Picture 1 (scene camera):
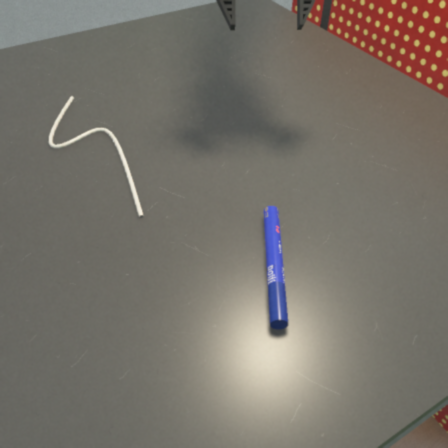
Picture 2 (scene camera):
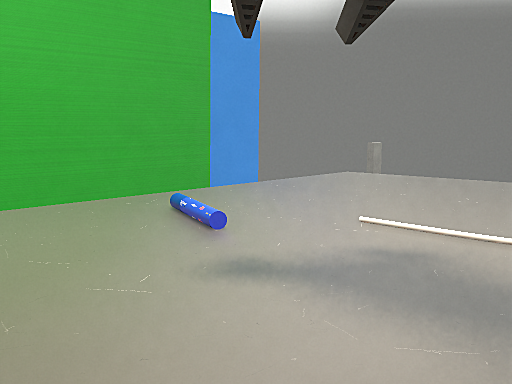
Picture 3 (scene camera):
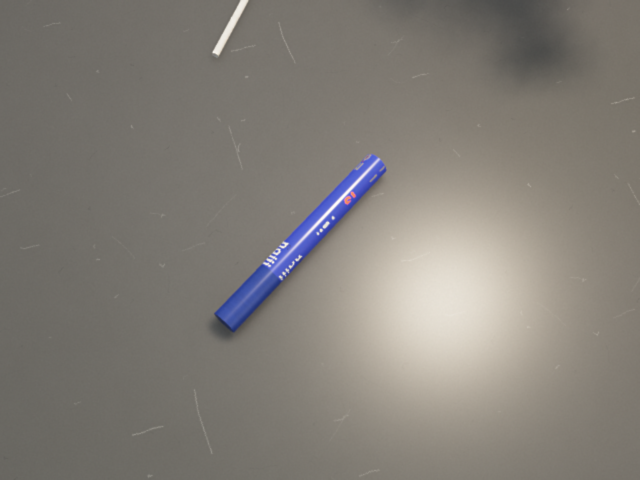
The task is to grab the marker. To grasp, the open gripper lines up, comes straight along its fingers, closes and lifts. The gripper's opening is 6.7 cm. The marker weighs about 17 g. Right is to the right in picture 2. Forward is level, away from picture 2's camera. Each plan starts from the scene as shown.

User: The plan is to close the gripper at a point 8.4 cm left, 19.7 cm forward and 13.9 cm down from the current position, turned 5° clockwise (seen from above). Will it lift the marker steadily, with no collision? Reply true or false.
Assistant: true

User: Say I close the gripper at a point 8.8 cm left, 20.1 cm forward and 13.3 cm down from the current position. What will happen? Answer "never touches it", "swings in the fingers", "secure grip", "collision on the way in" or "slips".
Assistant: secure grip

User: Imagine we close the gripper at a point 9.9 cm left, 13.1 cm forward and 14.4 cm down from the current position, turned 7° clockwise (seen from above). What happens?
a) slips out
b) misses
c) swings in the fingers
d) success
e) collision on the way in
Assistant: e

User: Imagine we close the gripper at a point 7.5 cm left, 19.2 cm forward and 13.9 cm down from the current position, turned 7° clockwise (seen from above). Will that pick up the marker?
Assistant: Yes.

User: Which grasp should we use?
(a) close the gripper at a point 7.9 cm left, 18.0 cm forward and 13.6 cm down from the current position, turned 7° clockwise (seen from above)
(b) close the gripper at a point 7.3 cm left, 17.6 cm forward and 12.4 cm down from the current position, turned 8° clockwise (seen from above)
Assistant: (a)

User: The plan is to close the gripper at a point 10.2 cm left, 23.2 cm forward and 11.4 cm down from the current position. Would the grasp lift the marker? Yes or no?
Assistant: No

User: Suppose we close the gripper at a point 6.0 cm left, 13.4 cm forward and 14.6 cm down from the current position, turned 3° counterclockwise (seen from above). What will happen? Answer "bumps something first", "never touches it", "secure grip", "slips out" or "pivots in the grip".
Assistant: bumps something first

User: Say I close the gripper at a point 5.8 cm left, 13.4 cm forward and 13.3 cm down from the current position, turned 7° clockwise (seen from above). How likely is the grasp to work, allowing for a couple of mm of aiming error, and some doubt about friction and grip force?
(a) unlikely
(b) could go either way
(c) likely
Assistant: b

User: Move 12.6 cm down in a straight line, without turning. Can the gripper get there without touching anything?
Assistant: Yes
